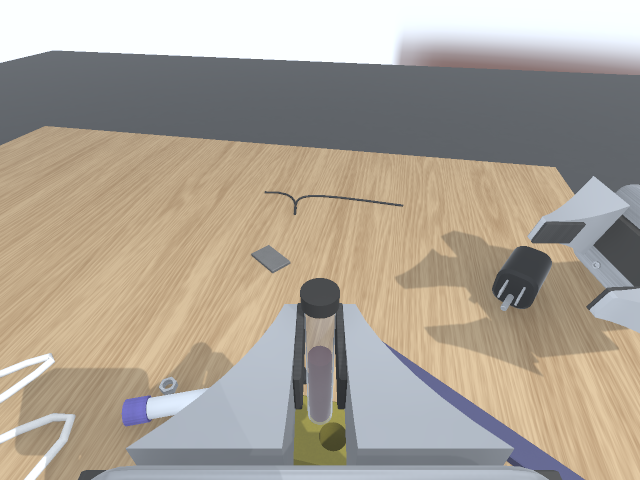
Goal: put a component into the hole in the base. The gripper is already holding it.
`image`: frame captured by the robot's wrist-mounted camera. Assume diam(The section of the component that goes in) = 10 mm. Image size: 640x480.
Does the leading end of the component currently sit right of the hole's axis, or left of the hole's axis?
left
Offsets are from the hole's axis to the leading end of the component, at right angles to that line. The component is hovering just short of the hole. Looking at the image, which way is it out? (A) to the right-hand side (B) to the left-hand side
B
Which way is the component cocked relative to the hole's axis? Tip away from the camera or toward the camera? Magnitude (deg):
0°
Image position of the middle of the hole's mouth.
[333, 436]
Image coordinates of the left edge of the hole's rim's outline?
[318, 435]
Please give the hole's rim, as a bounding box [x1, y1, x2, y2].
[319, 422, 347, 451]
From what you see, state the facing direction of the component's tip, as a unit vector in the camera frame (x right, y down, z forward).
[0.00, 0.81, 0.59]
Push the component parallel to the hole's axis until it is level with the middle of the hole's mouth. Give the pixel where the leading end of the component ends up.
[320, 435]
